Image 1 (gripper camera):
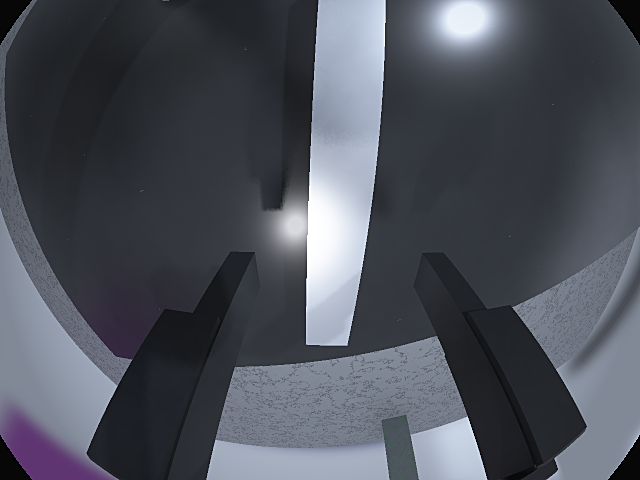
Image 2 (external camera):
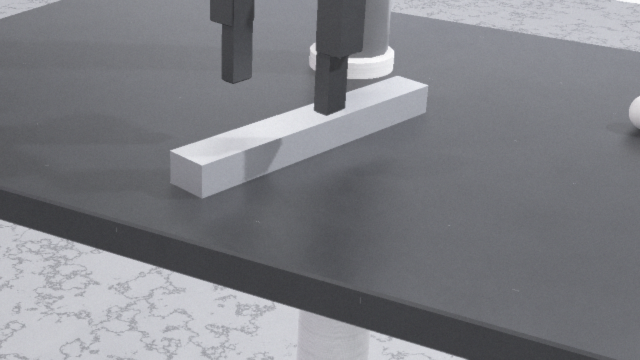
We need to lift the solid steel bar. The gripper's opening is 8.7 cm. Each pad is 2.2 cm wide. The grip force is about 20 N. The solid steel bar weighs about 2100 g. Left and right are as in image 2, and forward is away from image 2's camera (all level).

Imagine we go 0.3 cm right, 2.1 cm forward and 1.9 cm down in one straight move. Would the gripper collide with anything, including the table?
No.
